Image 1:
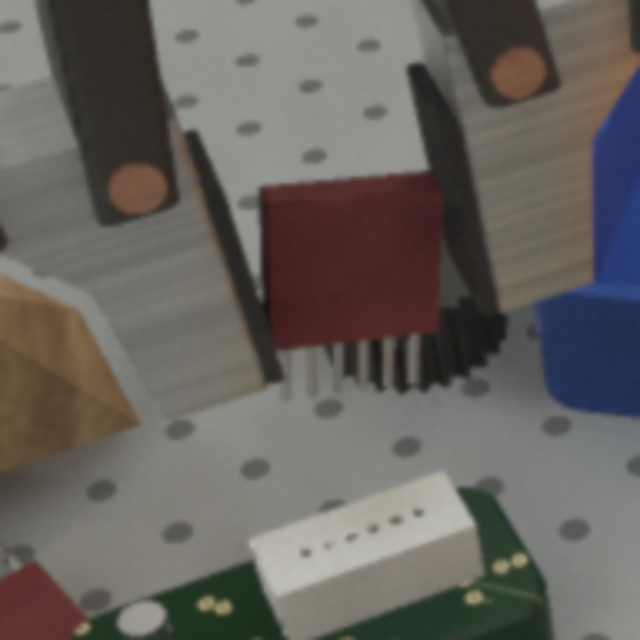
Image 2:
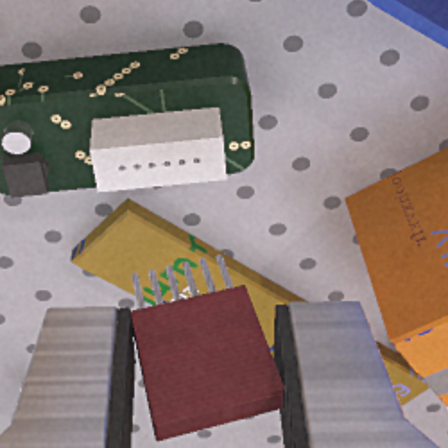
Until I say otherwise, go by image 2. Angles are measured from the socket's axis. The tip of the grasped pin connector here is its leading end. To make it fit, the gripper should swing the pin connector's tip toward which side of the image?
Right
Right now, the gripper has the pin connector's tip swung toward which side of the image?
Left
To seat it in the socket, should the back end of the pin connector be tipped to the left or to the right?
left
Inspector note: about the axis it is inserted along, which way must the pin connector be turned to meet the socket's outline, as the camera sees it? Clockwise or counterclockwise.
counterclockwise
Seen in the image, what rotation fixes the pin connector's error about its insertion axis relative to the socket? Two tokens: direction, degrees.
anticlockwise 3
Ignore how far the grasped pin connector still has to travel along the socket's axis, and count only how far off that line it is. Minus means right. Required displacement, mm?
2.2 mm
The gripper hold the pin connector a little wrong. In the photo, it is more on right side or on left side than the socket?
Right side
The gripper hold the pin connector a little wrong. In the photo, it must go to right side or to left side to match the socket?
Left side
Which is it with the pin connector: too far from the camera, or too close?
Too far from the camera, 1.0 mm.
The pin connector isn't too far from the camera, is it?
Yes, it is.
